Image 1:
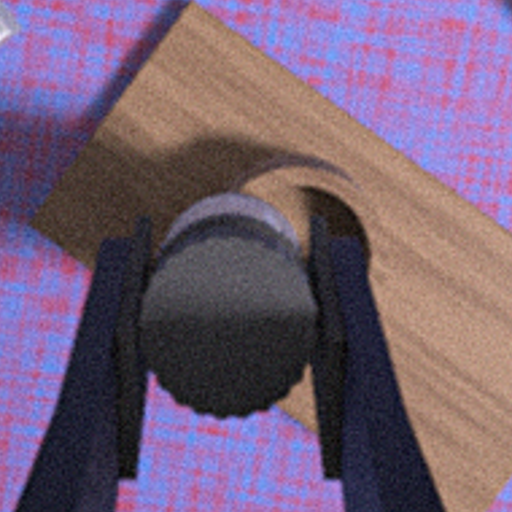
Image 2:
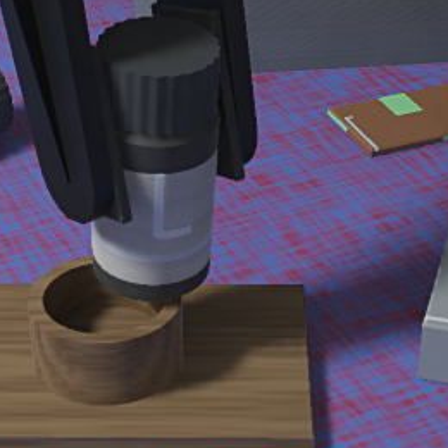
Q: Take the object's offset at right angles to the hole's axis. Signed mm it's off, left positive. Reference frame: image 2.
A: -9.5 mm
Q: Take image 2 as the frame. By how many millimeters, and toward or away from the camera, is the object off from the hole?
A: 6.3 mm away from the camera.
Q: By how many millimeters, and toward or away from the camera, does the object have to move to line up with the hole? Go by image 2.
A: 6.3 mm toward the camera.
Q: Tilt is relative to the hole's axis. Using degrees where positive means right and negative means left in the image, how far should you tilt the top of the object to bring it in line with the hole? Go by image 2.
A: -3°
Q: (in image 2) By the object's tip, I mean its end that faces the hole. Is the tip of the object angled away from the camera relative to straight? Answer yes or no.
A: yes
